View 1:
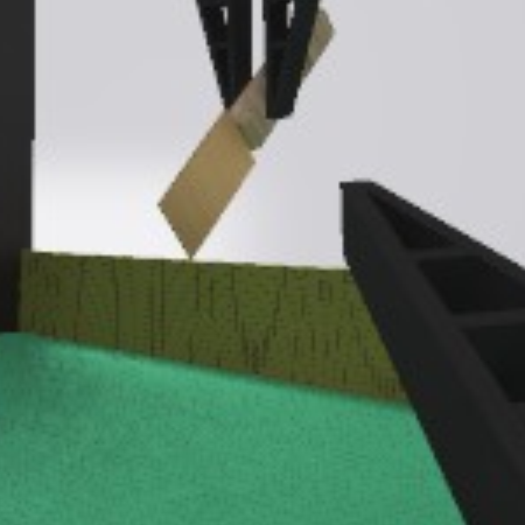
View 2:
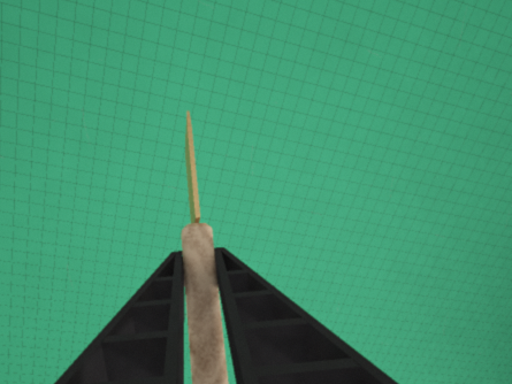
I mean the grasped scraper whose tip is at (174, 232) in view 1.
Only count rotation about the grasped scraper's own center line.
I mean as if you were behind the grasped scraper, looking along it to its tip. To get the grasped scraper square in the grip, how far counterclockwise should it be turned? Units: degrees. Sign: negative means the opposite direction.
5
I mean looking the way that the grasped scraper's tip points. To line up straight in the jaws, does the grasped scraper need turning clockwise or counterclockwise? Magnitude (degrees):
Counterclockwise, 5 degrees
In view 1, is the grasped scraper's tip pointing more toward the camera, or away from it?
Toward
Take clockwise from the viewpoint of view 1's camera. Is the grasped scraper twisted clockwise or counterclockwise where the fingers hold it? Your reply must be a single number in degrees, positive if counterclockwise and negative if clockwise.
5
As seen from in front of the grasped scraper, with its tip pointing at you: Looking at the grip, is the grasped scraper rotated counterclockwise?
Yes
